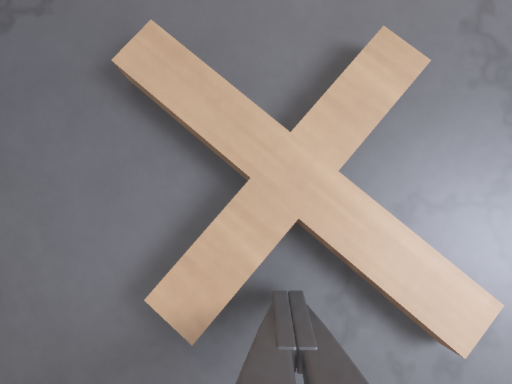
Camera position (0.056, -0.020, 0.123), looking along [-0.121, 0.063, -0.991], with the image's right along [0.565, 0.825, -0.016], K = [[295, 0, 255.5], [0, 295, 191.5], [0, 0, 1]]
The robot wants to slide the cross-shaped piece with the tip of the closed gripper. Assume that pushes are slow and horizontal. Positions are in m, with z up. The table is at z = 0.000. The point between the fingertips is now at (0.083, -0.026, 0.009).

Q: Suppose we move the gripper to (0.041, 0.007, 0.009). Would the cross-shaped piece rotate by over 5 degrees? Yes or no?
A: No

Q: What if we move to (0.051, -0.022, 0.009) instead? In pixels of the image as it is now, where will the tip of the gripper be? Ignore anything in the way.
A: (248, 224)

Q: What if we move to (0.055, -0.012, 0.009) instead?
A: (276, 215)
